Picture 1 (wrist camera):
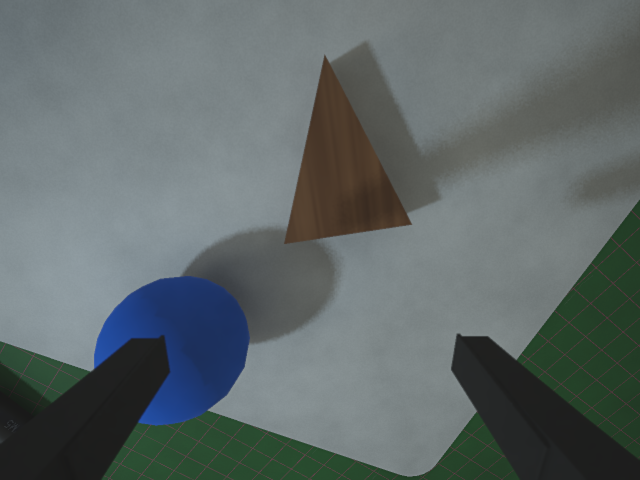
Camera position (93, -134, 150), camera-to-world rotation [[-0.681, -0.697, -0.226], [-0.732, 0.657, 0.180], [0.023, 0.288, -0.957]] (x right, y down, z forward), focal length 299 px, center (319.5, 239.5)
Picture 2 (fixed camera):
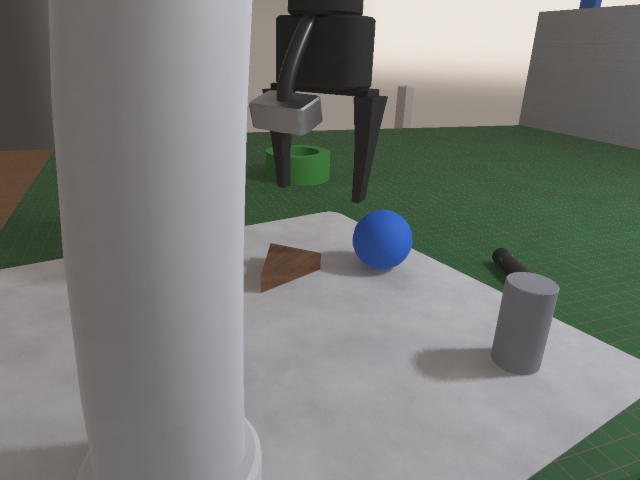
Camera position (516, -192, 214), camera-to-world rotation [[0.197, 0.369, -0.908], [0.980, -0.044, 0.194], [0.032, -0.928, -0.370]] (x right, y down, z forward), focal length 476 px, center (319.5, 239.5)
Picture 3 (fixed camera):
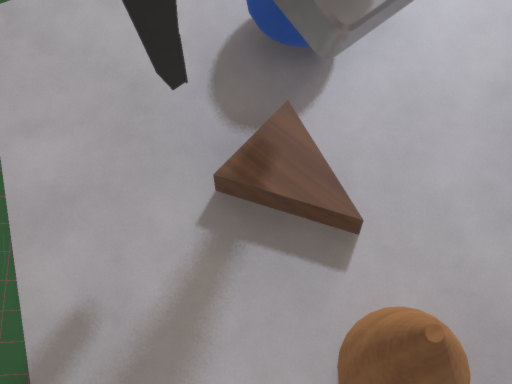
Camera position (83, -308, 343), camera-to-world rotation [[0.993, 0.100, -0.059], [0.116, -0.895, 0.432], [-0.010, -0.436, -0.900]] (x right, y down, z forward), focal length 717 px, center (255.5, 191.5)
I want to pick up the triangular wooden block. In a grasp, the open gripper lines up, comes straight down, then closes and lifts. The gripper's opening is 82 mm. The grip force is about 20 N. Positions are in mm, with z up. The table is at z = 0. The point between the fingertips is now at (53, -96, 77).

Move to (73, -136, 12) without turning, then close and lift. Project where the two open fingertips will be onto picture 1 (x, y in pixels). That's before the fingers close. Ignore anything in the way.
(255, 180) and (435, 181)

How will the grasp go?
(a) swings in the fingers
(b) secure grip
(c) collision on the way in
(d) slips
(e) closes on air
b
